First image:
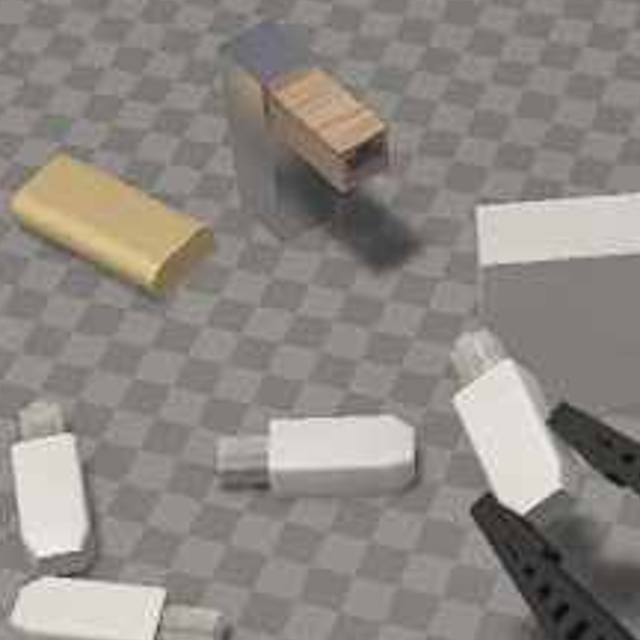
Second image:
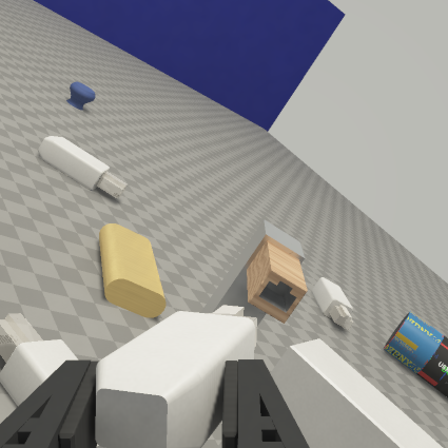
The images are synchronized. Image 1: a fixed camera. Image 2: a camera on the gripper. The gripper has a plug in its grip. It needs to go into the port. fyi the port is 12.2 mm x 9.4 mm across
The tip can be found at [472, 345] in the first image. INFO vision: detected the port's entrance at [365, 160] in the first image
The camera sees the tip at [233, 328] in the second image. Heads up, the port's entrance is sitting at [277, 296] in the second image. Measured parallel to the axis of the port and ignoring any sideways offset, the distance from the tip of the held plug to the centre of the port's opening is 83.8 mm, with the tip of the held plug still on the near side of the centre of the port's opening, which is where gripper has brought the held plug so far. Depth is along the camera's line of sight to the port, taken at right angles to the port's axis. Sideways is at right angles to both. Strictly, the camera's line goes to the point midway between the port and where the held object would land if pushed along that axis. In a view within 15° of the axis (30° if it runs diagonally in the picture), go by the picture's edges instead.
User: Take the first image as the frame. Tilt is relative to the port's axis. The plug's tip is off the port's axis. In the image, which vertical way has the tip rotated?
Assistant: Up

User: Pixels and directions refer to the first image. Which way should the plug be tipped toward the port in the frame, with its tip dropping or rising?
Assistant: dropping

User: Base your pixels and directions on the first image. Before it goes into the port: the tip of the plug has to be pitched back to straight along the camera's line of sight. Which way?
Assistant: Toward the lens

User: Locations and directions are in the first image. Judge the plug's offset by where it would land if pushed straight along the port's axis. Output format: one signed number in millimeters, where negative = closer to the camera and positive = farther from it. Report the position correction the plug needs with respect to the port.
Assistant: 26

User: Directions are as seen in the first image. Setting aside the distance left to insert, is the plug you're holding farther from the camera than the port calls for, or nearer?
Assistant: Nearer

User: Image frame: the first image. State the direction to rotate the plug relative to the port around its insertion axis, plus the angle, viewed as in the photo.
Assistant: clockwise, 32°

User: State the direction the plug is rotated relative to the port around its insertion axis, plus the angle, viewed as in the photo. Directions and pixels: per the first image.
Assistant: counterclockwise, 32°
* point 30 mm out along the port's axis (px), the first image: [431, 218]
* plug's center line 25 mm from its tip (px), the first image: [507, 418]
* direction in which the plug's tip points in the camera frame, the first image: [-0.30, -0.74, 0.60]
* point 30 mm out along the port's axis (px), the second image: [283, 332]
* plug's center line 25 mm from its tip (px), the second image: [196, 361]
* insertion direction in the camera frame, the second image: [-0.05, -0.23, 0.97]
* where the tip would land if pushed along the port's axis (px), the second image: [234, 226]
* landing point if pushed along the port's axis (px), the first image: [279, 169]
